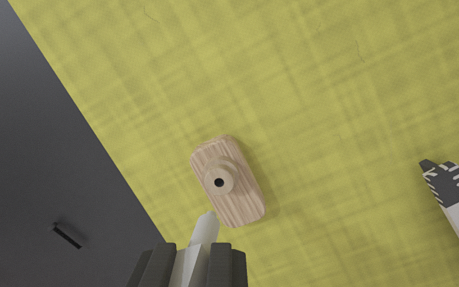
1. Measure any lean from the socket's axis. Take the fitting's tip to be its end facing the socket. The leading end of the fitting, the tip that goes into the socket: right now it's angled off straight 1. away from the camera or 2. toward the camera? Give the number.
2

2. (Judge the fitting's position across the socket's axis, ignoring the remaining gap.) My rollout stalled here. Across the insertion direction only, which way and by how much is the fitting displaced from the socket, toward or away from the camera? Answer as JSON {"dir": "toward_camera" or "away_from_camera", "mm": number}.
{"dir": "away_from_camera", "mm": 1}

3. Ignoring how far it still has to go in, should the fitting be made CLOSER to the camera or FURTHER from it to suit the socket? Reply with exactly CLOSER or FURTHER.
CLOSER

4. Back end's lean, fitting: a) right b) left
b

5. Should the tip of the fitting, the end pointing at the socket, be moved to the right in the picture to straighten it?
No

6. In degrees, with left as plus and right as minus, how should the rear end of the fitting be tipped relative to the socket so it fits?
-4°
